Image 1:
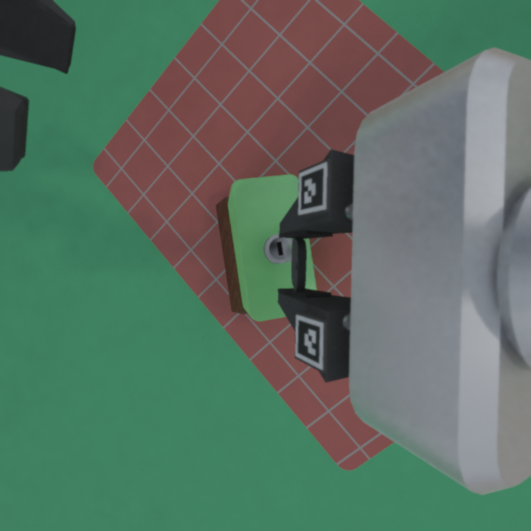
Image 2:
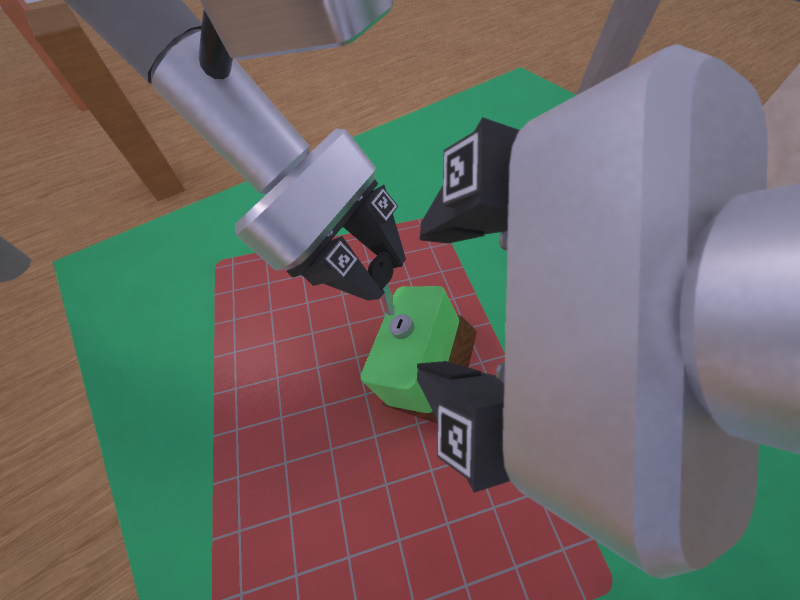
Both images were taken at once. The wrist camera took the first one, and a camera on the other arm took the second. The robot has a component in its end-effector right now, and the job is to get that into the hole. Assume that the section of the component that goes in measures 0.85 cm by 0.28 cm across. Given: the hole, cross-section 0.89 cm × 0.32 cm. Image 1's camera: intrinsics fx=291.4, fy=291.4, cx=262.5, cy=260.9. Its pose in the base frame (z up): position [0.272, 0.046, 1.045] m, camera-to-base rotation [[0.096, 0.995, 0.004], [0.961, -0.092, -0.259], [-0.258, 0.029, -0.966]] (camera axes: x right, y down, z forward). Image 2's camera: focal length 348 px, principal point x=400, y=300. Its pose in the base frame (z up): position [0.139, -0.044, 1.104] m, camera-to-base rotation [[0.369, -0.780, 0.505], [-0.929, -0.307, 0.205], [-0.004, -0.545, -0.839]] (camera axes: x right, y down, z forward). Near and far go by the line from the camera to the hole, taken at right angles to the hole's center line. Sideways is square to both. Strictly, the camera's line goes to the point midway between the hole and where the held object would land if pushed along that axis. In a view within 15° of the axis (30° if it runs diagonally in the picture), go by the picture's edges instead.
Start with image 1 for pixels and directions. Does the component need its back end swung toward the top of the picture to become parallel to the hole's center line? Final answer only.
Yes
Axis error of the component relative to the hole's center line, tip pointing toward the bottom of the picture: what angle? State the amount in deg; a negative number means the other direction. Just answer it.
-12
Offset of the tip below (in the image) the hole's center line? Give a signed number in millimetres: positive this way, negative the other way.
+2.0
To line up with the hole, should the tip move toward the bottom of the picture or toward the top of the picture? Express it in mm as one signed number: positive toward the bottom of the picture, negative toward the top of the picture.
-2.0
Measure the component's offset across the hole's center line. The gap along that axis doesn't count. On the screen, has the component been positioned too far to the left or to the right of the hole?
It has been positioned too far to the right.
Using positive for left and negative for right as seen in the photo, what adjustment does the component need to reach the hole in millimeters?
+3.3 mm
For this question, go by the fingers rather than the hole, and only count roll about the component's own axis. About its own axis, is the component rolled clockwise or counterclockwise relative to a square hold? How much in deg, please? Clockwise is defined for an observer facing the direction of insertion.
1 degree counterclockwise
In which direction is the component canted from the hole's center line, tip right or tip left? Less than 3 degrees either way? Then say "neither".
Right
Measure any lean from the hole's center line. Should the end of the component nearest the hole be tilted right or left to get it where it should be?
left
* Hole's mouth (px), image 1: x=280, y=248
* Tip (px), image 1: x=288, y=250
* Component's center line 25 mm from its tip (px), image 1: x=293, y=257
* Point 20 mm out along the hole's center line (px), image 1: x=287, y=245
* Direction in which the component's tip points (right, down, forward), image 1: [-0.02, -0.18, 0.98]
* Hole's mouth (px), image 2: x=399, y=323
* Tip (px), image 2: x=392, y=314
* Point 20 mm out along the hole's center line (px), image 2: x=389, y=309
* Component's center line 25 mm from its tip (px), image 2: x=386, y=290
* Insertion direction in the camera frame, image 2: [0.40, 0.61, 0.69]
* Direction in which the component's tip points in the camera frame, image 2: [0.18, 0.73, 0.66]
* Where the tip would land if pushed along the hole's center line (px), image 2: x=397, y=321
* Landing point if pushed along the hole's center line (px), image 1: x=285, y=251
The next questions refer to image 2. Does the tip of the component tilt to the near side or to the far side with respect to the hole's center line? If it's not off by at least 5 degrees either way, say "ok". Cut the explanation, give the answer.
ok
